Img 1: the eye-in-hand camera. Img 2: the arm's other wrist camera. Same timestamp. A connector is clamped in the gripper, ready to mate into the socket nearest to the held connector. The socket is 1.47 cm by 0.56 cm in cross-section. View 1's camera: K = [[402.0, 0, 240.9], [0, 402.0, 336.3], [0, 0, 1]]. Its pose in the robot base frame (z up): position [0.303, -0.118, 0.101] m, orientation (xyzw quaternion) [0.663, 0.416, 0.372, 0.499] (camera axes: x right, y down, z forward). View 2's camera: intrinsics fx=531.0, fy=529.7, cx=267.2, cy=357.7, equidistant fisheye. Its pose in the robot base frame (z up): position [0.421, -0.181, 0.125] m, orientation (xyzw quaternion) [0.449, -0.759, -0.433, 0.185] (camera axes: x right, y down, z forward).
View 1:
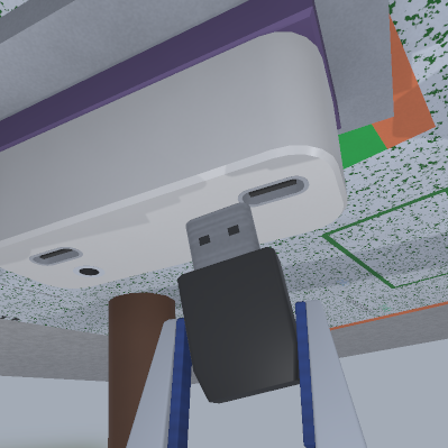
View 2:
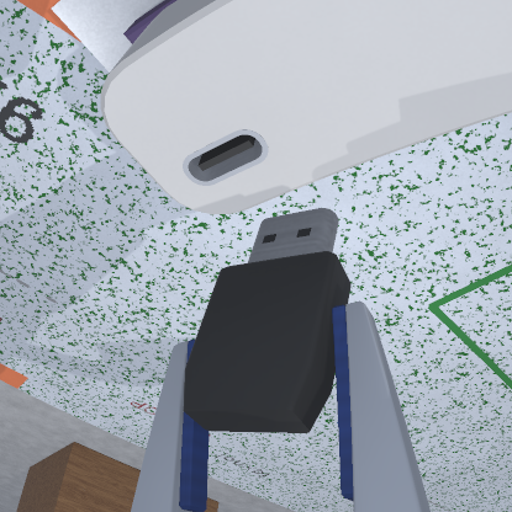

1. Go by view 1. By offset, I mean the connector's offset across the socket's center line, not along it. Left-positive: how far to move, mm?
-12 mm
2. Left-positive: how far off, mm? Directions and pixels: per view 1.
12 mm
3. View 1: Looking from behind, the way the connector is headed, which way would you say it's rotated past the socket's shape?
Clockwise.
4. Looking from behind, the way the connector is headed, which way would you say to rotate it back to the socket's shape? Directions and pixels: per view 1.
Counterclockwise.
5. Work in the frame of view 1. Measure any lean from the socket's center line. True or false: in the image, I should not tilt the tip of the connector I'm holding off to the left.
True
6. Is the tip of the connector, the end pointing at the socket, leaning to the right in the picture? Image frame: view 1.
No
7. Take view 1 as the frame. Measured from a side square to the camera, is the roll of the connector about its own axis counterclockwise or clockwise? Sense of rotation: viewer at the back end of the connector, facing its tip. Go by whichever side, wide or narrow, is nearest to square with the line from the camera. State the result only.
counterclockwise
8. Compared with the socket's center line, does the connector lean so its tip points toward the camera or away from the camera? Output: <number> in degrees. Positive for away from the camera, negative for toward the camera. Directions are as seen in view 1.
2.0
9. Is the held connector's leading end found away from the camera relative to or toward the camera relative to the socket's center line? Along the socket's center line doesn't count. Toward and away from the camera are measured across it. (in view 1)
toward
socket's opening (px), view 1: (272,192)
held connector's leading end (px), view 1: (217,216)
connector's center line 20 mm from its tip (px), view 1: (237,306)
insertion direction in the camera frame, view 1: [-0.08, -0.97, 0.23]
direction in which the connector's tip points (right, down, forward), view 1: [-0.20, -0.94, 0.26]
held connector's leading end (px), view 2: (299,222)
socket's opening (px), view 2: (224,158)
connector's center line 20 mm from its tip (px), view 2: (273,317)
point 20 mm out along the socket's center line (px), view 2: (202,234)
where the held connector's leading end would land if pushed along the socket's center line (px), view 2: (302,187)
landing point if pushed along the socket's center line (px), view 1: (214,175)
